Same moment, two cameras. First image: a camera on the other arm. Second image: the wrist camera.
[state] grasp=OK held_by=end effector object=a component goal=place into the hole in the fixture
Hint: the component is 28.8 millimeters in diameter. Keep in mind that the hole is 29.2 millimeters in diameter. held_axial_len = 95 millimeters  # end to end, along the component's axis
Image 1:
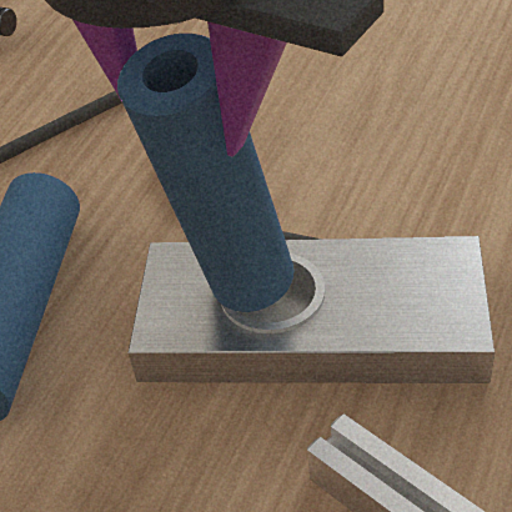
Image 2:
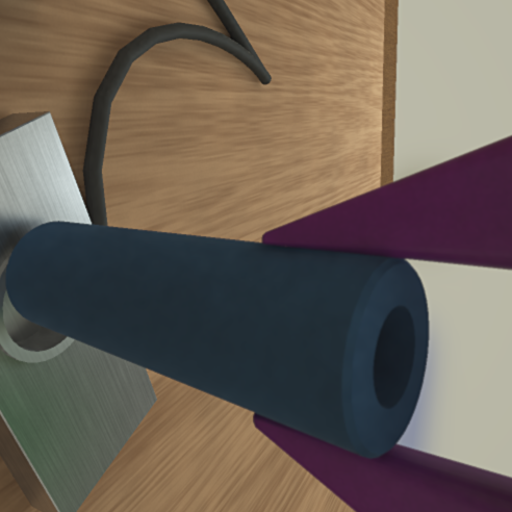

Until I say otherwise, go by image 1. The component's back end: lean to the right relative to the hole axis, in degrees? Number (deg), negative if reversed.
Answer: -8

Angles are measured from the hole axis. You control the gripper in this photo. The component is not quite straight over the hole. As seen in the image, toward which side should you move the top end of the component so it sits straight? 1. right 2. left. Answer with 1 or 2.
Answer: 1

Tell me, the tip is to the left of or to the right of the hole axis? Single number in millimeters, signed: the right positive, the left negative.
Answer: -6

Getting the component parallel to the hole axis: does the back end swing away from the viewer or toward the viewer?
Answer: away

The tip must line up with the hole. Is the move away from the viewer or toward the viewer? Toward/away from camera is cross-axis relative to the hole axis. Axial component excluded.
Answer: toward

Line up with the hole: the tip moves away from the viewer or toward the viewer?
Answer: toward
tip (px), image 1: (251, 275)
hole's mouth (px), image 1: (271, 289)
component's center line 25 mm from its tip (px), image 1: (234, 231)
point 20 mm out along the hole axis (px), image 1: (267, 246)
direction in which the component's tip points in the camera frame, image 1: [0.25, 0.54, 0.81]
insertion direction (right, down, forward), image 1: [0.12, 0.68, 0.73]
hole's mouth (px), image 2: (48, 298)
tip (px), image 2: (56, 272)
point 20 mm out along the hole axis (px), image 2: (101, 310)
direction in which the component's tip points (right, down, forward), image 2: [-0.73, -0.04, 0.68]
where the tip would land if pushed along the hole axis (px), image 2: (49, 271)
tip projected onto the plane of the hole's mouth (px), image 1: (252, 281)

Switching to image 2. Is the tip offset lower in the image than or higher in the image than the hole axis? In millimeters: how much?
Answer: 7 mm higher

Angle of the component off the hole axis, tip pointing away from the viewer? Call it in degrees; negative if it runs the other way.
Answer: 12
